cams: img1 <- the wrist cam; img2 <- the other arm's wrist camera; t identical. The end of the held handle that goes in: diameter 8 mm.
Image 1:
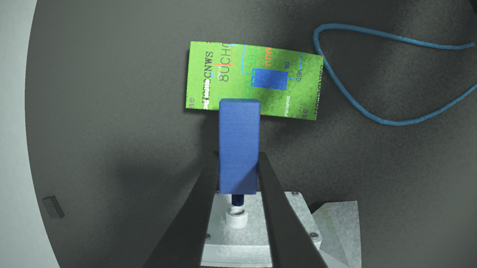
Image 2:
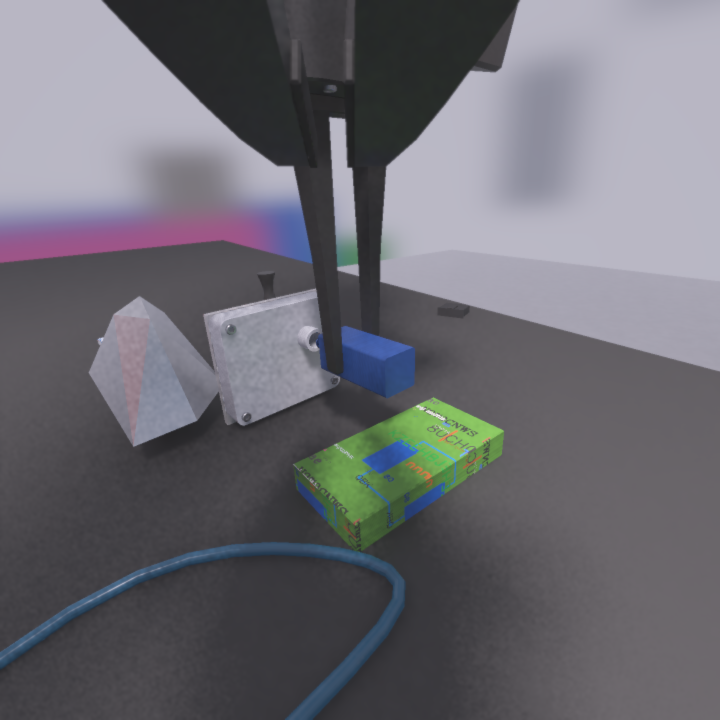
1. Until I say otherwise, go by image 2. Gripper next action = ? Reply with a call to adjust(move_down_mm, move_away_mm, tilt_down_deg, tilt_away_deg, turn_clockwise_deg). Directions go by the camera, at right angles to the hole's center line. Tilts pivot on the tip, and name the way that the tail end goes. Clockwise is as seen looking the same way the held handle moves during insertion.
adjust(0.0, 0.4, 0, 0, 0)
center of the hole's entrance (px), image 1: [237, 210]
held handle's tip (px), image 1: [237, 203]
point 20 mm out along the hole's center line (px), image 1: [237, 183]
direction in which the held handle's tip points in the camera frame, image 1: [-0.02, 0.97, 0.25]
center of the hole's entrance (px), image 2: [315, 340]
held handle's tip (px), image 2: [320, 342]
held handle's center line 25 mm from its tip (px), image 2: [348, 352]
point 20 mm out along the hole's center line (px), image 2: [336, 348]
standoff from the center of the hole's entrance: 5.5 mm
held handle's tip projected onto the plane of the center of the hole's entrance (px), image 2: [315, 340]
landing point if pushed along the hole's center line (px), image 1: [237, 210]
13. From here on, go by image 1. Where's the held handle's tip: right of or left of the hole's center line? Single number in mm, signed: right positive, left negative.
0.3
